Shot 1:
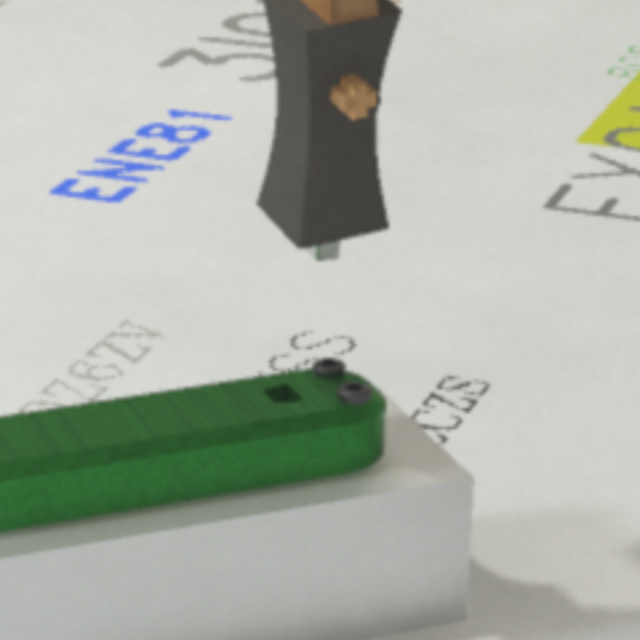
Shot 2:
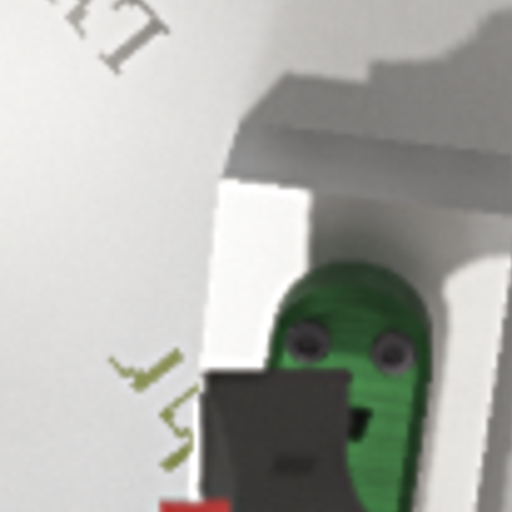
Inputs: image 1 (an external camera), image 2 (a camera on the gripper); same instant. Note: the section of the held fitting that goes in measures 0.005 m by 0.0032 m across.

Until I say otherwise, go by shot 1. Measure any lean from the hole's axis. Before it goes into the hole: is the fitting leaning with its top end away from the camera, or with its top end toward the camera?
toward
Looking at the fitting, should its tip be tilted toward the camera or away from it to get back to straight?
toward
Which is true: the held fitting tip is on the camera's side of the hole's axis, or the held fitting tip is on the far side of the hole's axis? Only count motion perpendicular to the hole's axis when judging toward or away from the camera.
Far side
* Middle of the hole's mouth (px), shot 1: (282, 394)
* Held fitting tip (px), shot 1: (320, 252)
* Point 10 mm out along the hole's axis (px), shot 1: (283, 320)
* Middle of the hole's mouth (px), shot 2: (341, 421)
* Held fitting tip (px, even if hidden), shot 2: (269, 405)
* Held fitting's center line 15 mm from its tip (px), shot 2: (283, 490)
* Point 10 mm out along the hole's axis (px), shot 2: (336, 466)
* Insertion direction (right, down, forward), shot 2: [0.07, -0.33, 0.94]
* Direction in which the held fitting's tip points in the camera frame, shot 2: [-0.08, -0.39, 0.92]
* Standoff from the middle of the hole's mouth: 15.5 mm
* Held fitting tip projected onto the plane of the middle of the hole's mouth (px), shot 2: (281, 340)
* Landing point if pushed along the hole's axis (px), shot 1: (318, 365)
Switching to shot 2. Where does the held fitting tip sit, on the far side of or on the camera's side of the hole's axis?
Camera's side
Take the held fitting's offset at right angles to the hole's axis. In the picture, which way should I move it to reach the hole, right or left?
right
